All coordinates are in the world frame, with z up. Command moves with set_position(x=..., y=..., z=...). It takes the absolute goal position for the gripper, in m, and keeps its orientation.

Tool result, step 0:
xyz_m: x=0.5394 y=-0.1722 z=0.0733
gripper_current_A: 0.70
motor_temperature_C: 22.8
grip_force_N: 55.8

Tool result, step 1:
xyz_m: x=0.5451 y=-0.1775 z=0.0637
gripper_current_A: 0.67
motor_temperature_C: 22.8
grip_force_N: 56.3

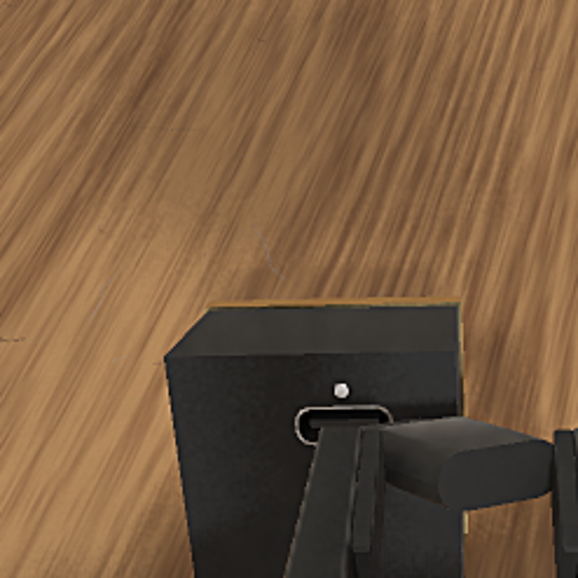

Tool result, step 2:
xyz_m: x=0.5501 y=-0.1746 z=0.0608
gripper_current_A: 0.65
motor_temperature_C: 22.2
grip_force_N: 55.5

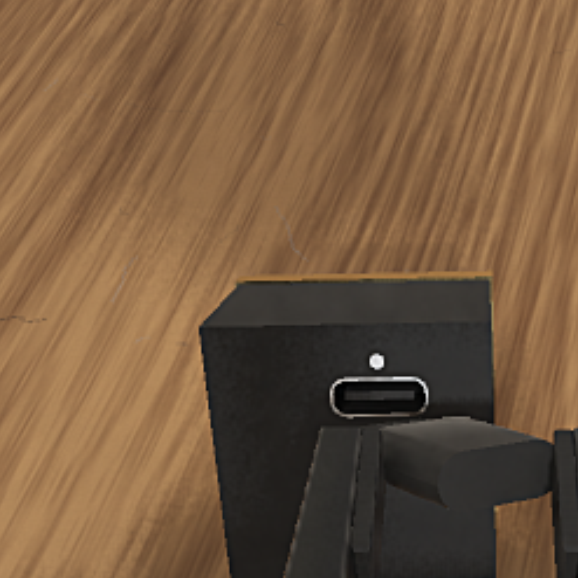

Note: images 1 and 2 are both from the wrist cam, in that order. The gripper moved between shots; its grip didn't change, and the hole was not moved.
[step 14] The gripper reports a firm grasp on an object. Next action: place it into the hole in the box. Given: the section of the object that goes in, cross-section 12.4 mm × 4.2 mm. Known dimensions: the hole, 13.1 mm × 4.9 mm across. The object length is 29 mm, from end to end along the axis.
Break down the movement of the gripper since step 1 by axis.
x=0.0050 y=0.0029 z=-0.0029

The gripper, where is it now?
x=0.5501 y=-0.1746 z=0.0608
